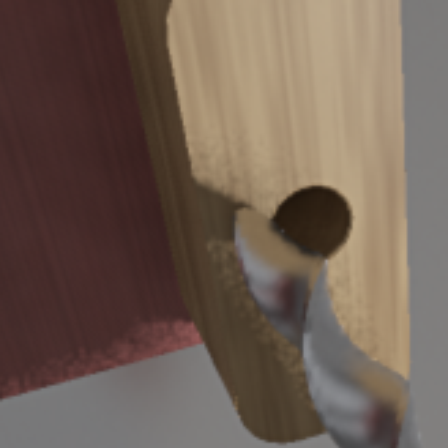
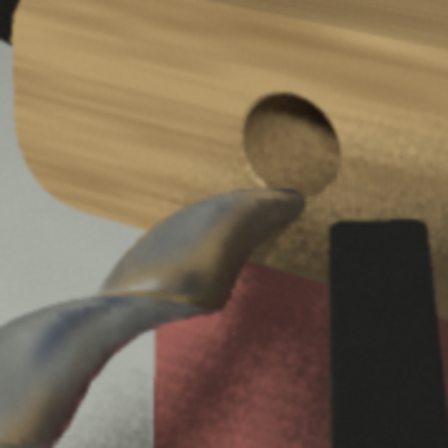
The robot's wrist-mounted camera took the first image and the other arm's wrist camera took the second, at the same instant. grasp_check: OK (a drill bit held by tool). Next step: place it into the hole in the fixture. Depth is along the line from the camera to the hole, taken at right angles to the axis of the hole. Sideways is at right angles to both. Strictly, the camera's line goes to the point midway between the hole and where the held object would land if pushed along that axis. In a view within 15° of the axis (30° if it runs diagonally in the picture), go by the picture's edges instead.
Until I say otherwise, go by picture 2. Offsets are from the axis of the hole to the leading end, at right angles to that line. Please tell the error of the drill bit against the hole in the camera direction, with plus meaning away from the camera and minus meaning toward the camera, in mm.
+6.7 mm
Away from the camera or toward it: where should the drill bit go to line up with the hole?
Toward it
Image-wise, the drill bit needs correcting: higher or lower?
Higher
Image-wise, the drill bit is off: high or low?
Low
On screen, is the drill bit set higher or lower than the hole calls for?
lower
